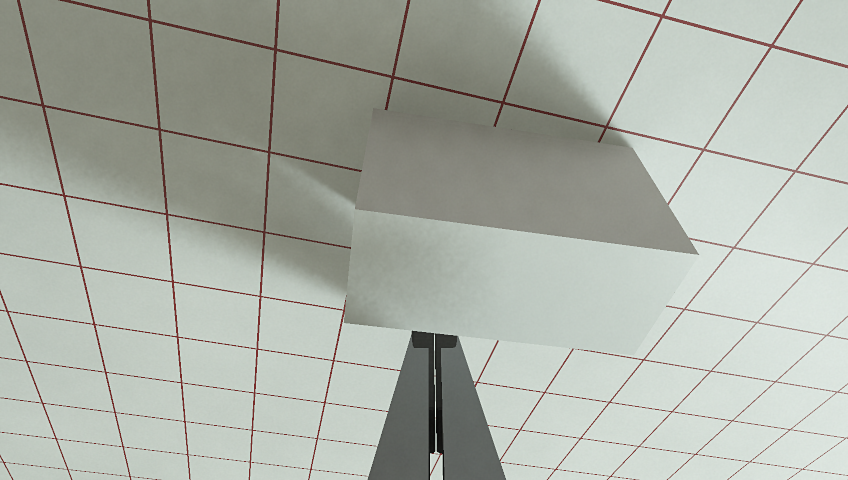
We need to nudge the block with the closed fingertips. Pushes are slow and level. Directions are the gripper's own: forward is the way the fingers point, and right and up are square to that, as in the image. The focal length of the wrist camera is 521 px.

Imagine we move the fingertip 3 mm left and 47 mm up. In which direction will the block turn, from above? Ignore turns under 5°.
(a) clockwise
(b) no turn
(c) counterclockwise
a

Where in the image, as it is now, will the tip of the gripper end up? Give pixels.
[419, 196]
